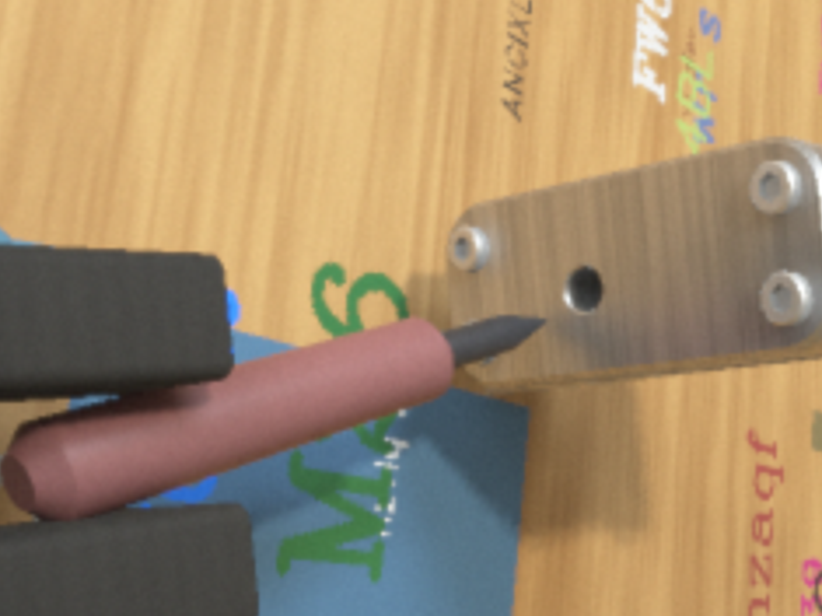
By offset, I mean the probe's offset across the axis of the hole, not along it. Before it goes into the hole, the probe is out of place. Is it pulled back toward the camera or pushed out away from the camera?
Pushed out

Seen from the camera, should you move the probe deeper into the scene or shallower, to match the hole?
Shallower

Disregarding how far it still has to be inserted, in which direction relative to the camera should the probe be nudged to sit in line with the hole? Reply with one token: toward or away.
toward

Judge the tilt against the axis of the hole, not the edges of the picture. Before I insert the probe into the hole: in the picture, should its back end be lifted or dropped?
Lifted

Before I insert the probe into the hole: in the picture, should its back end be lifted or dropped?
Lifted

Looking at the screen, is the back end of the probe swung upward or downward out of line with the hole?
downward

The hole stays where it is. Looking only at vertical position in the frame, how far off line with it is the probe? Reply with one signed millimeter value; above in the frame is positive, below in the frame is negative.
-3.6 mm

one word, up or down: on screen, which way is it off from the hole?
down
